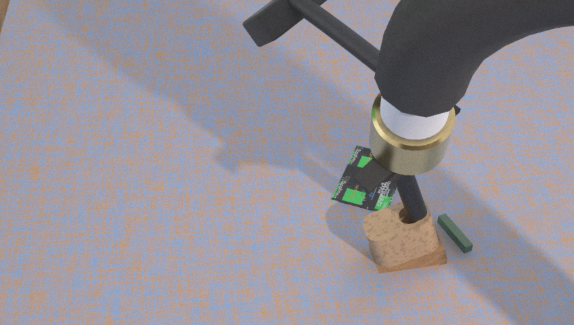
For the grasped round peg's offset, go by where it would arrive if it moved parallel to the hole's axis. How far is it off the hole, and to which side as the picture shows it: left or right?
5.8 mm to the right

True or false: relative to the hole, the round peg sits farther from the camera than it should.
False

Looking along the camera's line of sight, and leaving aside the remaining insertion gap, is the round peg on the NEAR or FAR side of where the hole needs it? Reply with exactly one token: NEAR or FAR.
NEAR

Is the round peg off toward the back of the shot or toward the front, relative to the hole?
Toward the front

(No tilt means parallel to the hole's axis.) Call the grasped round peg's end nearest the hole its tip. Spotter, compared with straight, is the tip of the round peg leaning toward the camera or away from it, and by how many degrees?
Toward the camera, 4°

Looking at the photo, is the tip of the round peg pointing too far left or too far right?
It's pointing too far right.

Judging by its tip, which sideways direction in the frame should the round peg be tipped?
Left
